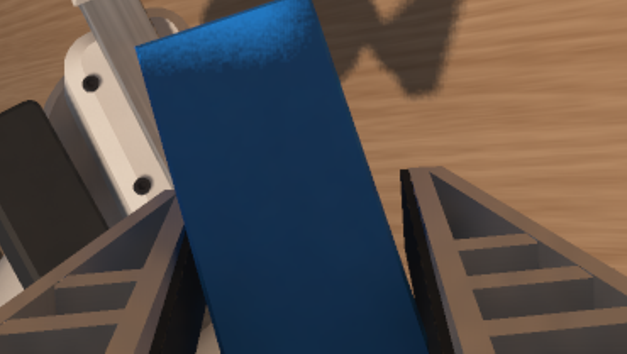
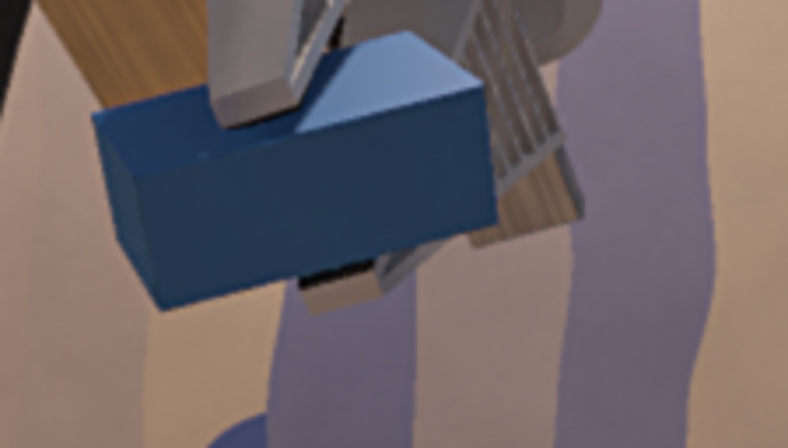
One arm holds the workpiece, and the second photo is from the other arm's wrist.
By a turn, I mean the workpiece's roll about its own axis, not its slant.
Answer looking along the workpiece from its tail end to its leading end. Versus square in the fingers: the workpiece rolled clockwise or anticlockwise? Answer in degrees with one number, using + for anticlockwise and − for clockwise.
+15
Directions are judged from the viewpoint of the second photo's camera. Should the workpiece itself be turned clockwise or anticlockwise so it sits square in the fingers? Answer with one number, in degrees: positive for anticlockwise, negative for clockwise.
+15
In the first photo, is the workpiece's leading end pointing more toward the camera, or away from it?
Away
